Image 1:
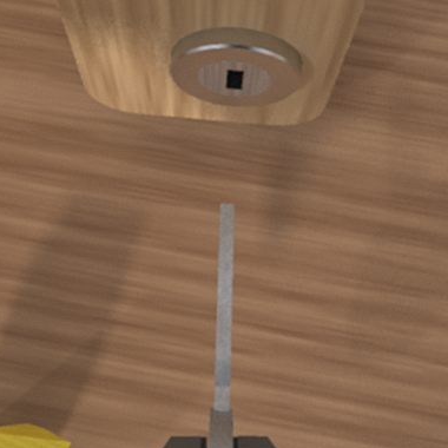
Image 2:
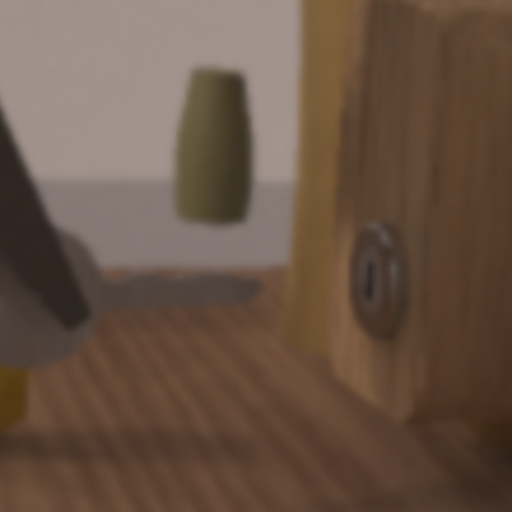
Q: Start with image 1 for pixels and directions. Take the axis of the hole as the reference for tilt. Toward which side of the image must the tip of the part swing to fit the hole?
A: Right

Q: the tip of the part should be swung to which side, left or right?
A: right
